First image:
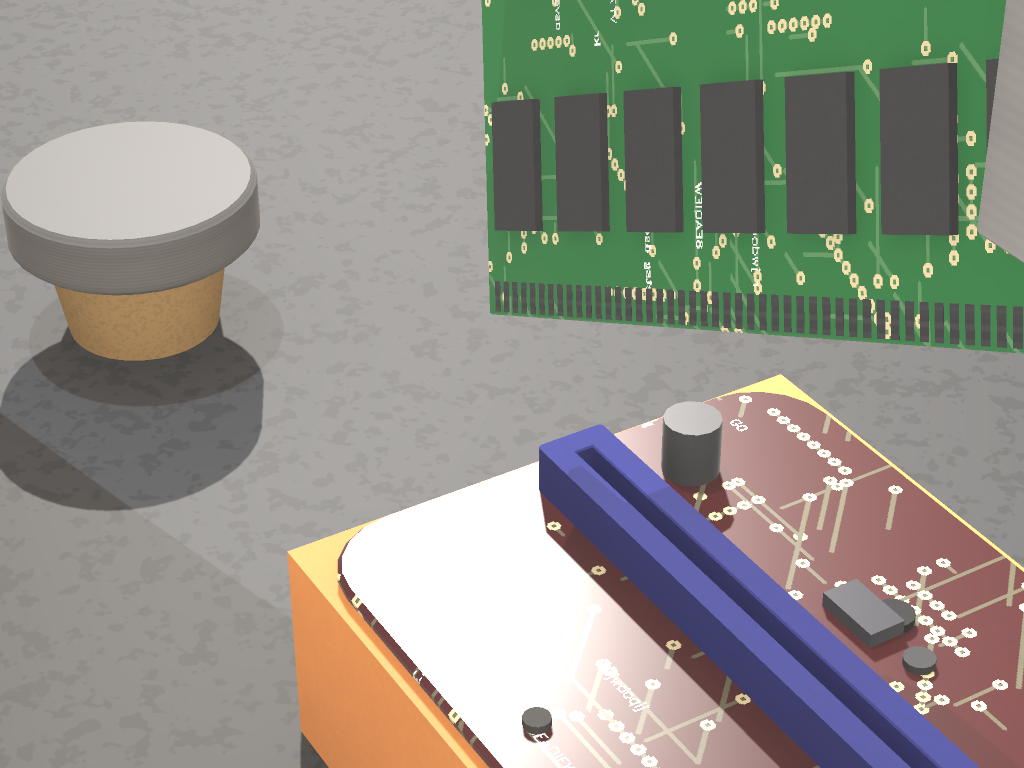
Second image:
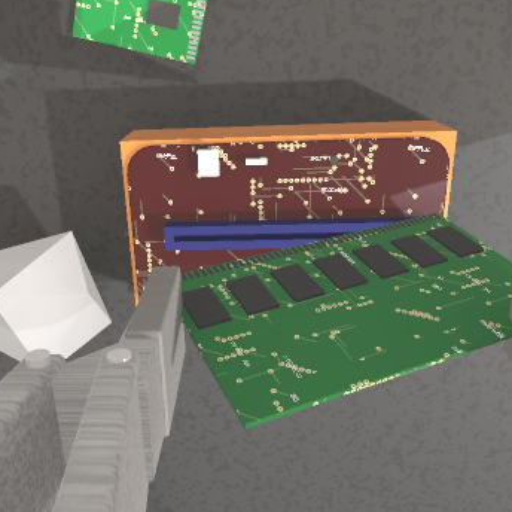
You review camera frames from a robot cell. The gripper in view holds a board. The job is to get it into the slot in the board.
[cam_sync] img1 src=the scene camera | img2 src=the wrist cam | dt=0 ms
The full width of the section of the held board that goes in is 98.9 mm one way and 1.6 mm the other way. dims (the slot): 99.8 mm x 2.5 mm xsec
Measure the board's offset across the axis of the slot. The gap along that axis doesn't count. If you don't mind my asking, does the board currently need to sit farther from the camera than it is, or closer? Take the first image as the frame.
farther
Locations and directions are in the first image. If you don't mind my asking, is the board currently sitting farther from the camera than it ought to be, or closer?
closer
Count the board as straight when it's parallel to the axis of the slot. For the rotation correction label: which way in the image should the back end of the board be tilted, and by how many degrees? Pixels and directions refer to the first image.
Right, 5.3°
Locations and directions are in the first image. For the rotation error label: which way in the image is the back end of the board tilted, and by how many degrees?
Left, 5.3°
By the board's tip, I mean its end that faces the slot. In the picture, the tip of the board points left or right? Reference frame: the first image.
right
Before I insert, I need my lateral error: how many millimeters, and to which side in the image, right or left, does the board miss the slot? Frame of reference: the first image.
11 mm, left
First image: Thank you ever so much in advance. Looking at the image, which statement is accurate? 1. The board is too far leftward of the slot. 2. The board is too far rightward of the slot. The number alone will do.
1
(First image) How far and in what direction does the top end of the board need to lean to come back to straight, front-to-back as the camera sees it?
28.7° toward the camera
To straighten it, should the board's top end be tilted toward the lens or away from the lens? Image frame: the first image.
Toward the lens, 28.7 degrees.
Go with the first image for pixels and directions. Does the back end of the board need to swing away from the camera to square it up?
No
